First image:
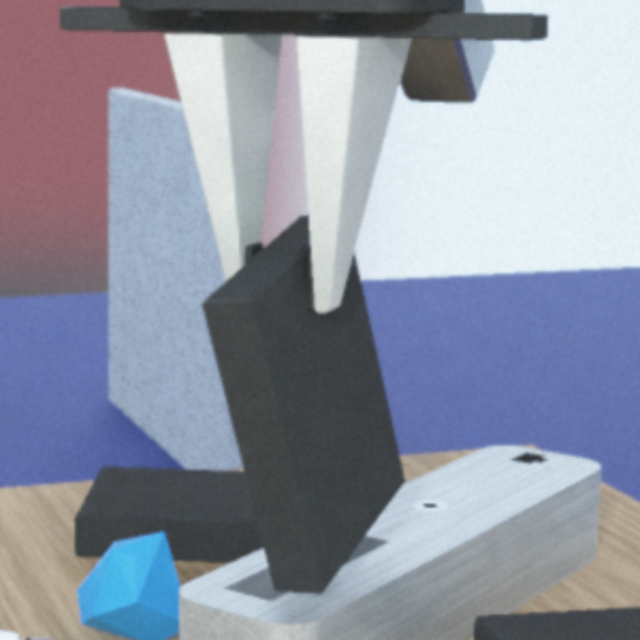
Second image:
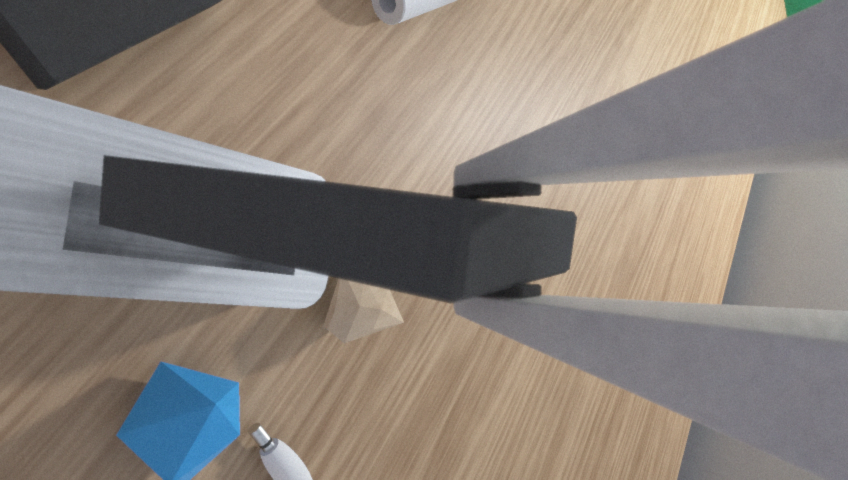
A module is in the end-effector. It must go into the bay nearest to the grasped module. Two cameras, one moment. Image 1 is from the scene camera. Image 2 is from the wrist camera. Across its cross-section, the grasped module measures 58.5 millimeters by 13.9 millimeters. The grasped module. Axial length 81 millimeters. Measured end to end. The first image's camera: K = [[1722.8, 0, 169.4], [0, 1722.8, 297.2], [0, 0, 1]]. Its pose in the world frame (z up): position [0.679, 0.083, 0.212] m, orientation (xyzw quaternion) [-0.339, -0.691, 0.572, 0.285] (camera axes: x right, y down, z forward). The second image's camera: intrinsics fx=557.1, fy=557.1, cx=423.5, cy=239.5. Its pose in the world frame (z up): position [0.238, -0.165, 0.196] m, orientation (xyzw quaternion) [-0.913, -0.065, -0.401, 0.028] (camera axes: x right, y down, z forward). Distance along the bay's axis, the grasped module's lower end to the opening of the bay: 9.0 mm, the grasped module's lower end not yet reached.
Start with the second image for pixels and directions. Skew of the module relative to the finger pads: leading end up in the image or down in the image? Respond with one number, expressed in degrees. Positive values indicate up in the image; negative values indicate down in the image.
+8
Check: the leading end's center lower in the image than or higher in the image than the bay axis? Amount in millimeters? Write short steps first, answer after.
Leading end at (215,196), bay at (200,235)
Gap along the axis ≈ 9.0 mm
Pushed straight in, it lands at (198,198)
Its miss has a component of 36.7 px up in the image
Scale that way ≈ 3.9 px/mm
Offset = 36.7 / 3.9 = 9.4 mm
Answer: 9.4 mm higher
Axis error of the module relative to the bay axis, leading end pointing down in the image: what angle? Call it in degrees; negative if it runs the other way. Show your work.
Leading end at (215,196)
50 mm back along its center line: (385,223)
If it were straight, that would be at (346,182)
The difference has a component of 43.0 px down in the image
At about 5.16 px/mm, that's 43.0 / 5.16 = 8.3 mm
Its back end leans asin(8.3 / 50) = 10° that way, so its leading end points up in the image
Answer: -10
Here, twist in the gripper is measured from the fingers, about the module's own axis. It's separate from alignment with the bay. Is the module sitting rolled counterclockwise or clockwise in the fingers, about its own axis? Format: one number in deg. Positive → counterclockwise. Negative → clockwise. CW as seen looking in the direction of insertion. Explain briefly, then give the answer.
Across its leading end, its midline runs from (213,219) to (217,173)
Square in the fingers, that would run from (213,219) to (218,173)
So it's rolled about 1° counterclockwise
Answer: +1
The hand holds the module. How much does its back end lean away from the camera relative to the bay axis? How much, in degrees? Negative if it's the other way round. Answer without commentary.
+13
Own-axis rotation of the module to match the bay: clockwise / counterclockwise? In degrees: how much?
8° clockwise
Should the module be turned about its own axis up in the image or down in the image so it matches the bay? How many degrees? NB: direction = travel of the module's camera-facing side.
8° up
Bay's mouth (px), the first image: (310,564)
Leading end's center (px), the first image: (343,537)
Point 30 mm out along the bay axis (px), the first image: (312,456)
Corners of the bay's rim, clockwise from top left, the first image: (222,588), (344,530), (391,541), (271,601)
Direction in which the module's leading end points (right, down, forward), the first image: [0.24, 0.92, 0.31]
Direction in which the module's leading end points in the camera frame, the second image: [-0.87, -0.15, 0.47]
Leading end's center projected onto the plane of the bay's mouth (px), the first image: (342,569)
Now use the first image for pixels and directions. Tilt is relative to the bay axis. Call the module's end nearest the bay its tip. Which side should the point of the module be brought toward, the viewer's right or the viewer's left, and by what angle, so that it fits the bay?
The viewer's left, 13°
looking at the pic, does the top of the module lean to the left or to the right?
left
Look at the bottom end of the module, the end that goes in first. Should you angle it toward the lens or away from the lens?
toward
